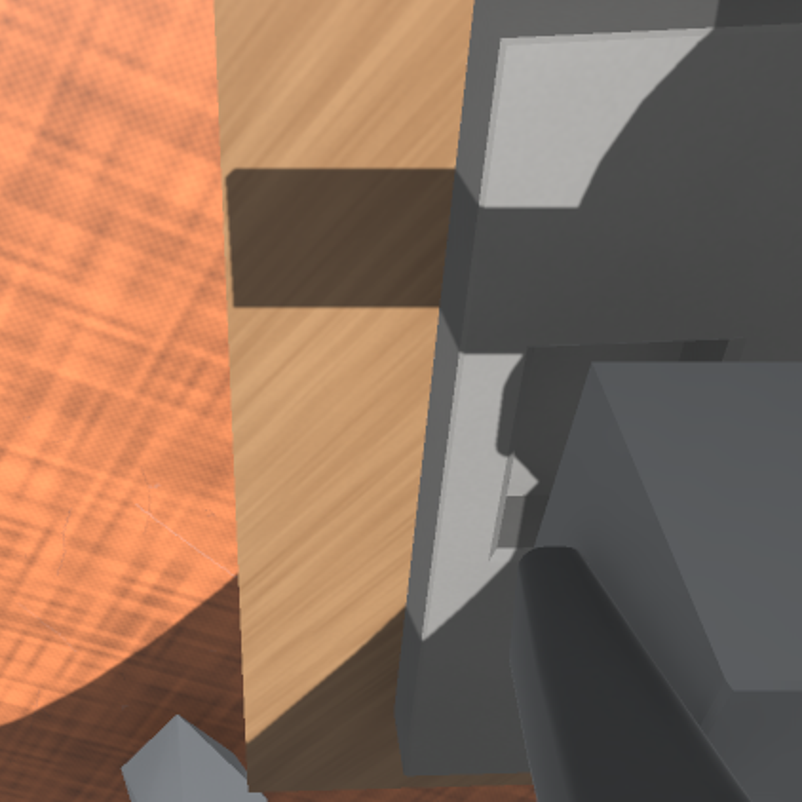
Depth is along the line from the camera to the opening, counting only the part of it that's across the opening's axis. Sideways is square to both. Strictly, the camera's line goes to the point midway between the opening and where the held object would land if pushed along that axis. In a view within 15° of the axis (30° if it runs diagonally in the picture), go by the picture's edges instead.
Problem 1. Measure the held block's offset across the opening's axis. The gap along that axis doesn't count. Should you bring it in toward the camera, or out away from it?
Out away from it

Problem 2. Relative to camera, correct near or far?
Far

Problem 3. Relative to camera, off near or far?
Near

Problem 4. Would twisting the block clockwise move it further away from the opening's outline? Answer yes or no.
Yes

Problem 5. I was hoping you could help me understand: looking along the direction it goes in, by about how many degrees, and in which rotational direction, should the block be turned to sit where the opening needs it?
3.1° counterclockwise

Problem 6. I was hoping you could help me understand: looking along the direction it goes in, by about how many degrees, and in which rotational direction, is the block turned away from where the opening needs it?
3.1° clockwise
